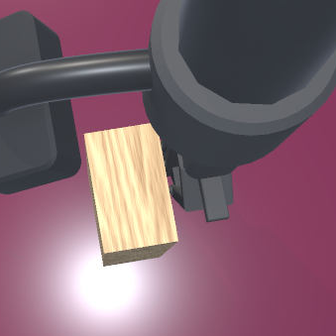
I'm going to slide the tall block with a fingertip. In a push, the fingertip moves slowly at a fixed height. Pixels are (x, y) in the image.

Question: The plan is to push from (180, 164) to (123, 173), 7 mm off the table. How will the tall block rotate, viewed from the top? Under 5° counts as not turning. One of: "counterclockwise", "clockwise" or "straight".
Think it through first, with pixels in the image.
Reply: In the image, it goes mostly left.
The center of mass is at (126, 203). Projected to the push's height, it's at (124, 214).
The push's line passes above the center of mass.
Pushing left, above the center of mass, turns it counterclockwise.
Answer: counterclockwise
